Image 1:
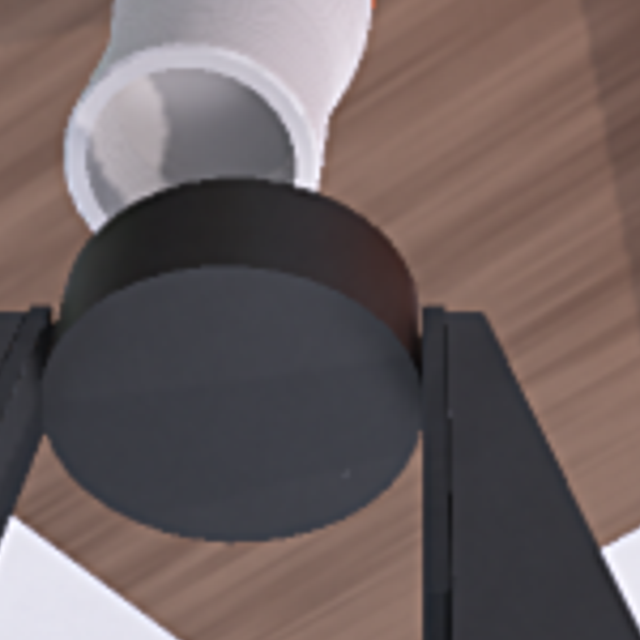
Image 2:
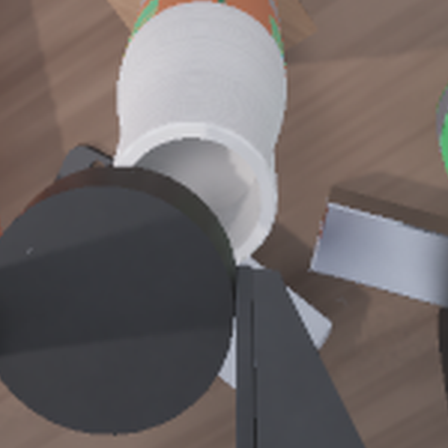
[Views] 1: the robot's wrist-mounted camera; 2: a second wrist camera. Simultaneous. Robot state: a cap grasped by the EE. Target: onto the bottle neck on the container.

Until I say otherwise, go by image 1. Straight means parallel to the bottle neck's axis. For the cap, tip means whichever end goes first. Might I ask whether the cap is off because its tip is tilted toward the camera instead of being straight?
Yes
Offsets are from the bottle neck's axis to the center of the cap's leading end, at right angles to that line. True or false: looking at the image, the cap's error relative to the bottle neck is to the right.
True
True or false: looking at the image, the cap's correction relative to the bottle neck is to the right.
False
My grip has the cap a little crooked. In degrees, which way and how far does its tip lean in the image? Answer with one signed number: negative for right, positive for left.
5°
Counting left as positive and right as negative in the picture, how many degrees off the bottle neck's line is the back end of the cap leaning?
-5°
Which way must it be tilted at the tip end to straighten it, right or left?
right
